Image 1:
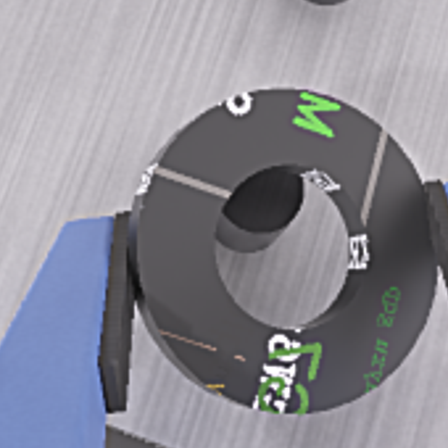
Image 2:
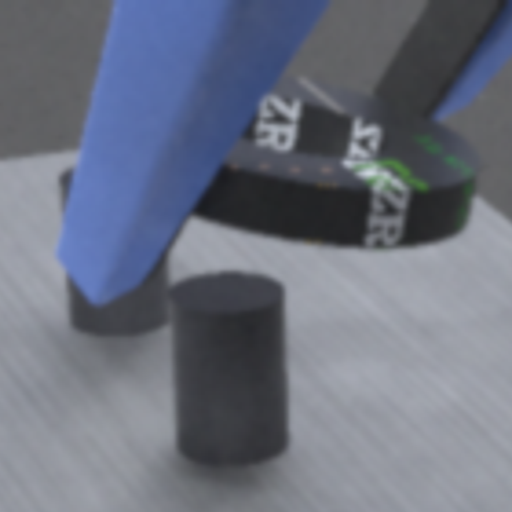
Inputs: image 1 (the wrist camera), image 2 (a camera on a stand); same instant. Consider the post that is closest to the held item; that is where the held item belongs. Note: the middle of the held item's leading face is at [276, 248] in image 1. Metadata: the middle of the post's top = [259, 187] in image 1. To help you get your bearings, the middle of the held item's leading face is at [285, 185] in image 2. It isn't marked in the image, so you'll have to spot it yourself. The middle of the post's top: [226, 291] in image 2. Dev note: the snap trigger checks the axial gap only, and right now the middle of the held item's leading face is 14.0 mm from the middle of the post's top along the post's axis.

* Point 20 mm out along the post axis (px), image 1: [279, 155]
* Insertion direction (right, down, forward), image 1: [-0.07, 0.37, 0.93]
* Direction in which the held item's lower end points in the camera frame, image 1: [-0.24, 0.27, 0.93]
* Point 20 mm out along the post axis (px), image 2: [218, 104]
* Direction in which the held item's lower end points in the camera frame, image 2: [-0.19, 0.86, 0.47]
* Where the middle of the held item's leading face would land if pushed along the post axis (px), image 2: [289, 317]
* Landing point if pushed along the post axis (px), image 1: [262, 264]

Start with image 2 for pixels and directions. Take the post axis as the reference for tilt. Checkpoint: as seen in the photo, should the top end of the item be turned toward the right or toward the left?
left

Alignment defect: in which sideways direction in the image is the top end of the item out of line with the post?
Right

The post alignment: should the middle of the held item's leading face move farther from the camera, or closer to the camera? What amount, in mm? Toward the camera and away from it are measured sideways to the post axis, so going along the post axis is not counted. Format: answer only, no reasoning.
Farther, 8.0 mm

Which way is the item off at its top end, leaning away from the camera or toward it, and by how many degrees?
Away from the camera, 2°

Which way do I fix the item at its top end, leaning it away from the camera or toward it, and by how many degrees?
Toward the camera, 2°

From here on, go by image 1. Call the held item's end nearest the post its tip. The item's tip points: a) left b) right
a

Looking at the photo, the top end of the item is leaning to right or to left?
right
